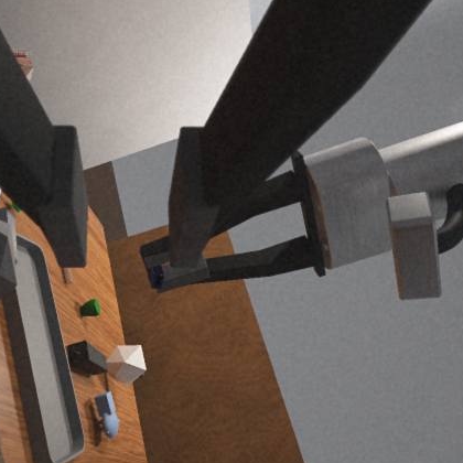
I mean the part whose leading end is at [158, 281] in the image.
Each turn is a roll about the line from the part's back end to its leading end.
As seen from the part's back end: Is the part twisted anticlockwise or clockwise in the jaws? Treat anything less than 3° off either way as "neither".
anticlockwise

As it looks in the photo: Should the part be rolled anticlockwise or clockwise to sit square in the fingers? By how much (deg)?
27° anticlockwise

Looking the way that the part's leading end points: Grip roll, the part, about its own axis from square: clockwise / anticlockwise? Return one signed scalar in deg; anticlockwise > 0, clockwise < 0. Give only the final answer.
27
